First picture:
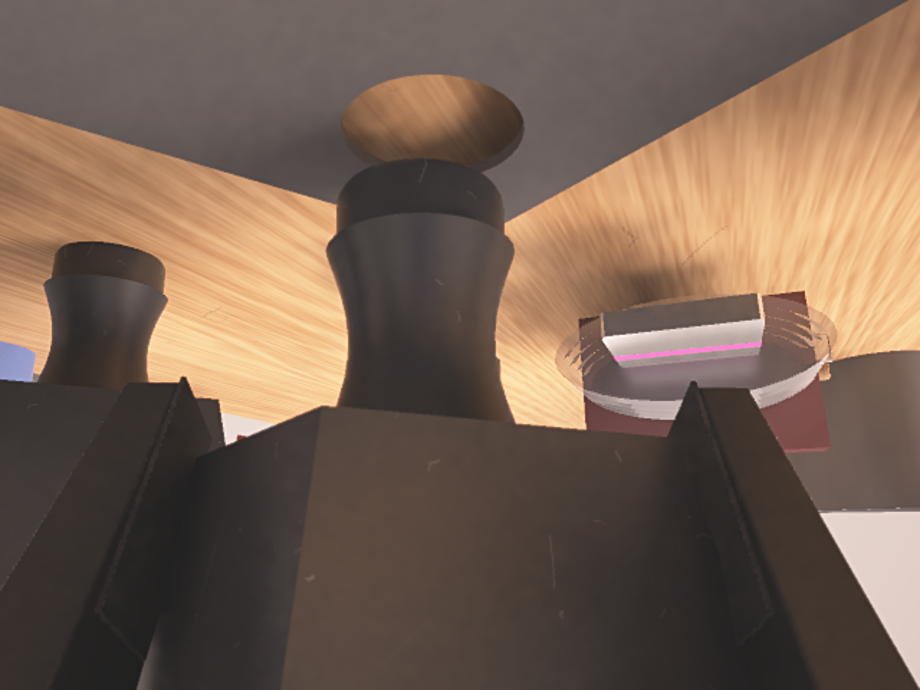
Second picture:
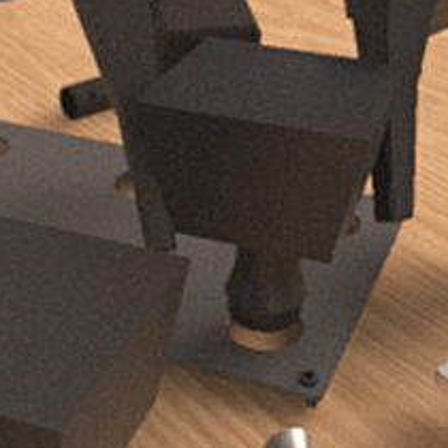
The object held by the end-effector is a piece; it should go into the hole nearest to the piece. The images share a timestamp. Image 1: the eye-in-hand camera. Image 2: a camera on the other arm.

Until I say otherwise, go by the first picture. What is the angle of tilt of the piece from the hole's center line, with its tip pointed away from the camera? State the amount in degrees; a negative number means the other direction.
1
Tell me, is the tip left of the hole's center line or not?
yes
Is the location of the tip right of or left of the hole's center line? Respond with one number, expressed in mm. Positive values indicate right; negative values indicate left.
-1.6
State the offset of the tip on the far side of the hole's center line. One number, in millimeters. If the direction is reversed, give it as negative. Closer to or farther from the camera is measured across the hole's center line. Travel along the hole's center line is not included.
3.3
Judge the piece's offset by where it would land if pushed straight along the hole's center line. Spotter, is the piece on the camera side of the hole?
No
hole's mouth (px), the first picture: (432, 134)
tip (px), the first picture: (420, 201)
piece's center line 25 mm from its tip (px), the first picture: (422, 390)
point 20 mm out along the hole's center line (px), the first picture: (433, 281)
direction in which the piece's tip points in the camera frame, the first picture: [-0.02, -0.96, 0.29]
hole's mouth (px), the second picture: (265, 325)
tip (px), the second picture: (264, 311)
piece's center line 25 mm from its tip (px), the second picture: (269, 236)
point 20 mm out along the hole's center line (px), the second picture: (269, 269)
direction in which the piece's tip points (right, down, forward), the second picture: [-0.03, 0.80, 0.60]
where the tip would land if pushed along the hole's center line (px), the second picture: (262, 333)
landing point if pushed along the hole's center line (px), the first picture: (420, 148)
